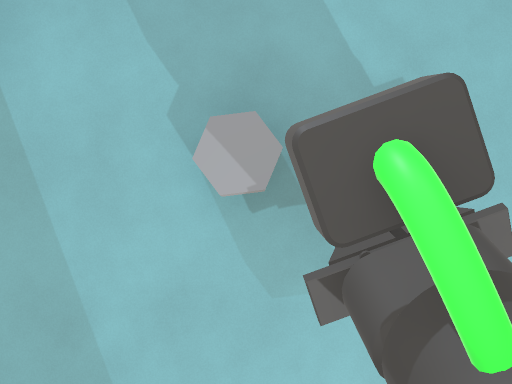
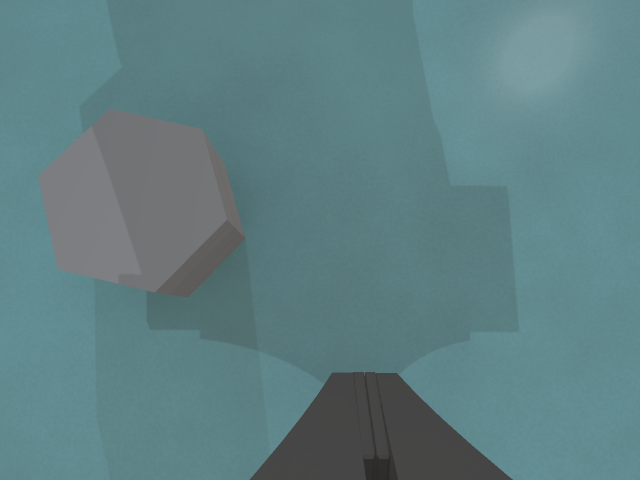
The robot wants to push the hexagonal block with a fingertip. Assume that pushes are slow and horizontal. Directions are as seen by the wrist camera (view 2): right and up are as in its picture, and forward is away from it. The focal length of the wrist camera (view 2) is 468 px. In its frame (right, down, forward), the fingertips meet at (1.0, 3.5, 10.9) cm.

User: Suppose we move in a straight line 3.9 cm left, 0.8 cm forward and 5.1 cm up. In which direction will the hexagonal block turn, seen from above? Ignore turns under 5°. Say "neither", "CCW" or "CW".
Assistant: CCW
